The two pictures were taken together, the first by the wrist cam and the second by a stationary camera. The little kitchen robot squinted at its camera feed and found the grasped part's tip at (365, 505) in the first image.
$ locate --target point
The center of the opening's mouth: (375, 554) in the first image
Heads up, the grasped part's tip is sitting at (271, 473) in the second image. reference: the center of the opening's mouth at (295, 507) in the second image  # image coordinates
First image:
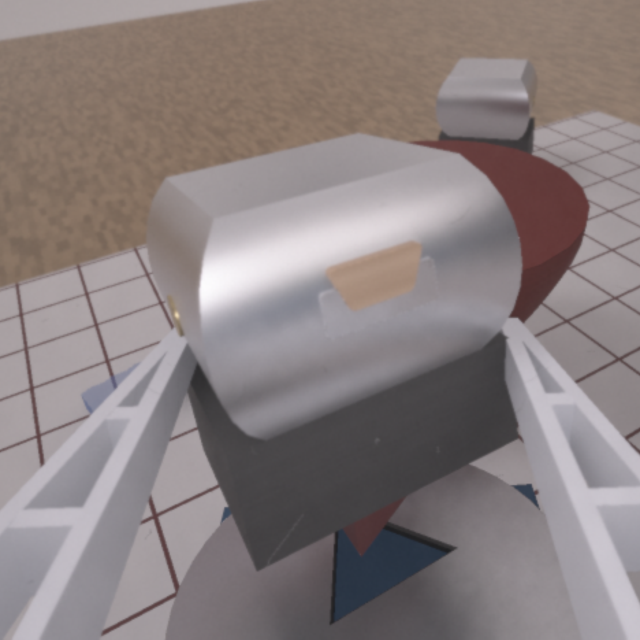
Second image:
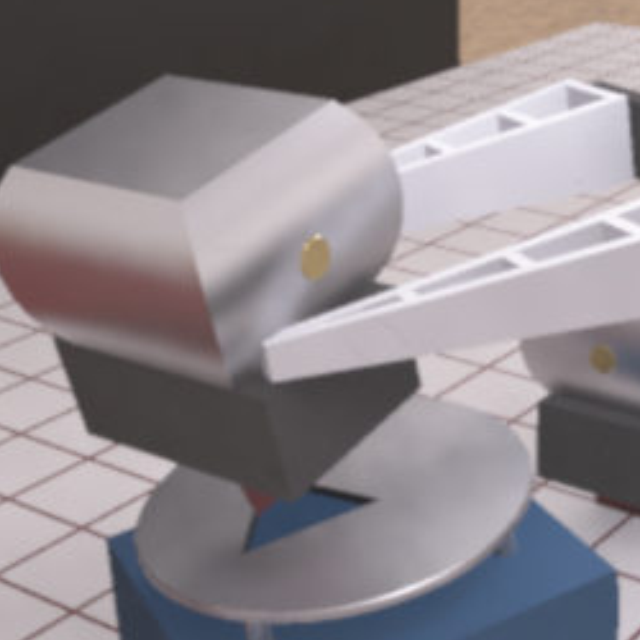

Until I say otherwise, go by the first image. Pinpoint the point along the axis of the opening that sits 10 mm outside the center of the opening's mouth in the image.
(371, 521)

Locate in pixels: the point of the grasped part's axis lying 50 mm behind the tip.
(328, 308)

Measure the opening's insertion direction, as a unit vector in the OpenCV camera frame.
[0.06, 0.93, 0.37]

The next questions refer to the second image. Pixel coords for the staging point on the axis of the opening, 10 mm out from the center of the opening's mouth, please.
(286, 469)

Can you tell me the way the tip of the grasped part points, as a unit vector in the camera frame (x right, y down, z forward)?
[0.15, 0.80, 0.58]

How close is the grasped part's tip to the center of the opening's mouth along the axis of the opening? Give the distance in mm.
11.2 mm

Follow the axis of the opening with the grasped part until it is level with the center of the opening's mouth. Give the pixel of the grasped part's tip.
(282, 516)

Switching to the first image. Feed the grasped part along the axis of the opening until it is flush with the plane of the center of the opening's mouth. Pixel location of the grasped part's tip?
(369, 541)

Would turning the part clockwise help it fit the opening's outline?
Yes.

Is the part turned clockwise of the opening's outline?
No.

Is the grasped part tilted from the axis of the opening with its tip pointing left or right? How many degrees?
right, 4 degrees

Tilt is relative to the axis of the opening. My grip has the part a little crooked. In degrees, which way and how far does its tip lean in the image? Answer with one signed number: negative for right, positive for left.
-4°

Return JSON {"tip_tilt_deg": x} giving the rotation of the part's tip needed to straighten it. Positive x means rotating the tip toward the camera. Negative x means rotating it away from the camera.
{"tip_tilt_deg": -4}

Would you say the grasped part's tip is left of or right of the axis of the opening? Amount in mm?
left, 1.0 mm

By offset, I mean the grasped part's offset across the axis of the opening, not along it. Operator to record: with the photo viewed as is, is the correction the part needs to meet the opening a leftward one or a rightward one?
Rightward

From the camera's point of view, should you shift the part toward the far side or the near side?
The near side
